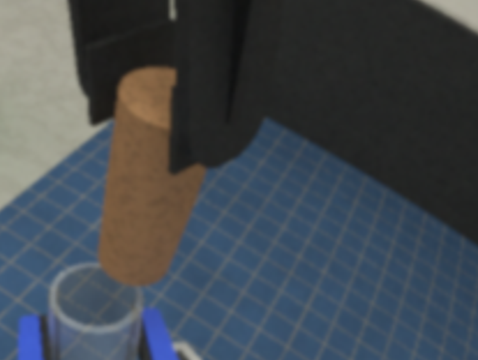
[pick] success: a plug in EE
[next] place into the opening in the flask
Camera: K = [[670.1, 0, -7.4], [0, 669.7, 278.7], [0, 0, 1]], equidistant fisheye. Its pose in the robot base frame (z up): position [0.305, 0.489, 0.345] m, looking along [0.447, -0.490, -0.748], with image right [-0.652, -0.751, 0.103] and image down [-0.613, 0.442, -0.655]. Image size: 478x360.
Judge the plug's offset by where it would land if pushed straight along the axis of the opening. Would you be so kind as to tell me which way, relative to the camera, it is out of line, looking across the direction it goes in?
Away from the camera

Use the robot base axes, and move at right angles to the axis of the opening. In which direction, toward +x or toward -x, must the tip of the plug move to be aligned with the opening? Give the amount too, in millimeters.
3 mm +x

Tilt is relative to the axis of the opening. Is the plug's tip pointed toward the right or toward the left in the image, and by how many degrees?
Toward the left, 6°

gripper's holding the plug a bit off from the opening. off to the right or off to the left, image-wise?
to the right

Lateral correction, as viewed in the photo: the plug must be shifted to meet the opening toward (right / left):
Left

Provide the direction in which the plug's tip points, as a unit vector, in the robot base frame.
[-0.04, -0.08, -1.00]

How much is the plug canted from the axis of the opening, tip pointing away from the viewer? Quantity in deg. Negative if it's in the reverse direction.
4

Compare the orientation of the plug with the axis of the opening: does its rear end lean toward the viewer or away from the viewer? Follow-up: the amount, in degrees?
4 degrees toward

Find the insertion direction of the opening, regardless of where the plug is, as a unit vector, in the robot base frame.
[-0.16, -0.09, -0.98]
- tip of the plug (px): x=133, y=258
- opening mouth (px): x=96, y=295
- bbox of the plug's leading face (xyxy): [97, 231, 168, 286]
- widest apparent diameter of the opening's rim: 82 px
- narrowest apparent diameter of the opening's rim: 60 px
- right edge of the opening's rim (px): x=137, y=298
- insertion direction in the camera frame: [0.07, 0.70, 0.71]
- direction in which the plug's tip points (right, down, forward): [-0.02, 0.64, 0.77]
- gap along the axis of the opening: 8 mm
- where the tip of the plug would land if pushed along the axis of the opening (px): x=130, y=285
